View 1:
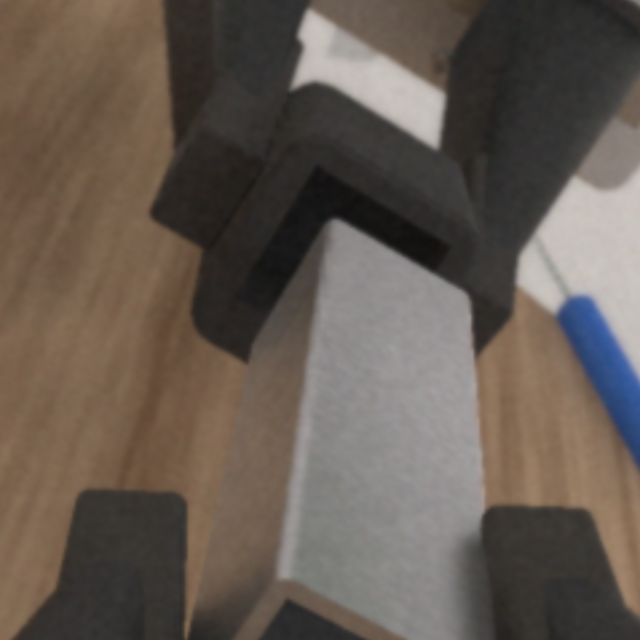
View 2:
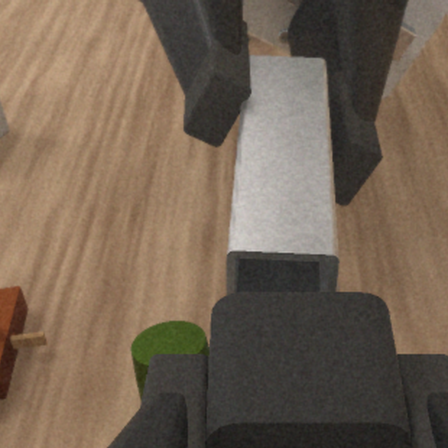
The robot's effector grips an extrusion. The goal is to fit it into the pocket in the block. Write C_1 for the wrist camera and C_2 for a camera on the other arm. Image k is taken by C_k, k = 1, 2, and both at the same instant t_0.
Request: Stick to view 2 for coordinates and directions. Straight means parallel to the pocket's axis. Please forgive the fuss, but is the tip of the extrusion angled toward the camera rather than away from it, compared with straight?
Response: Yes

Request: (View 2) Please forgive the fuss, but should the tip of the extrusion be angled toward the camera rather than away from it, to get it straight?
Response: No

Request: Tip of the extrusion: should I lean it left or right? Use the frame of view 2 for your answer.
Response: Right.

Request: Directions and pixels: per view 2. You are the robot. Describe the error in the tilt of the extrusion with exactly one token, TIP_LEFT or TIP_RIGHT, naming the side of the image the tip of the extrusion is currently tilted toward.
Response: TIP_LEFT

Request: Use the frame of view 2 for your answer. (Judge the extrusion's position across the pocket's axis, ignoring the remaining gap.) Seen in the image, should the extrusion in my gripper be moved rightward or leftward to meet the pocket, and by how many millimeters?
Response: Rightward, 2 mm
